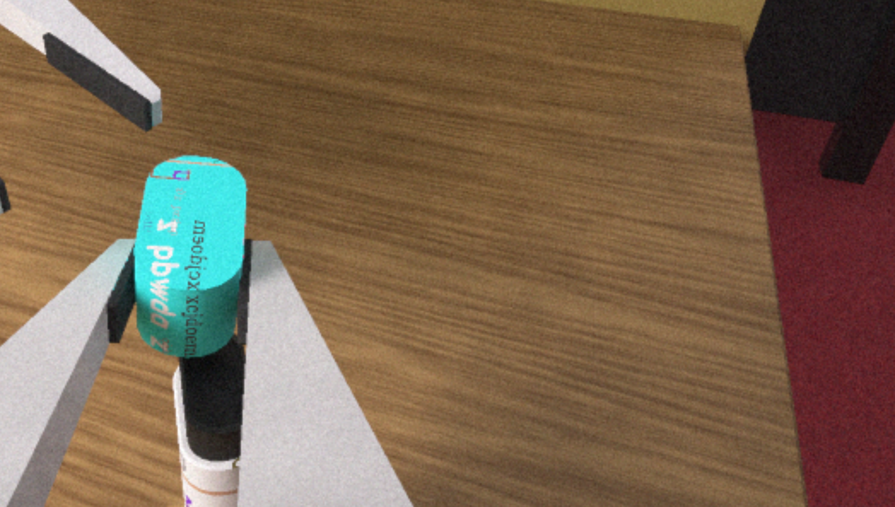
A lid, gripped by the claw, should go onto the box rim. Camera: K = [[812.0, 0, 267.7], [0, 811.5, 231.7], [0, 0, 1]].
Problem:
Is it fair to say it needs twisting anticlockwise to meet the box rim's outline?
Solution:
Yes
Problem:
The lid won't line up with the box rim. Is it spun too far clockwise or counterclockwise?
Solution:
It's spun 10° too far clockwise.
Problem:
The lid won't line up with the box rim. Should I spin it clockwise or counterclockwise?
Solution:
Spin it 10° counterclockwise.
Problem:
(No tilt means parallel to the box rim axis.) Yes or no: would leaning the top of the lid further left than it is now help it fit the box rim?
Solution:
yes
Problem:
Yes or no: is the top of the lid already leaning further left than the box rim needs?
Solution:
no
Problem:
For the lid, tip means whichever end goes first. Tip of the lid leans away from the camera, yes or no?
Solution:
Yes
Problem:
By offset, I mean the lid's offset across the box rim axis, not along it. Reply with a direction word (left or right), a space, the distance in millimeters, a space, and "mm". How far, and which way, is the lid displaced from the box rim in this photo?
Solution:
left 4.3 mm
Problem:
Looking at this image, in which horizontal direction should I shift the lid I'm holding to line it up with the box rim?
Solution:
To the right.
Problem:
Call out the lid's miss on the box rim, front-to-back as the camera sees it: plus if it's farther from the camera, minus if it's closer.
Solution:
+6.7 mm
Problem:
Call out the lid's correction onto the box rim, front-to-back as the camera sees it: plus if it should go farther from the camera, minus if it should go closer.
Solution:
-6.7 mm
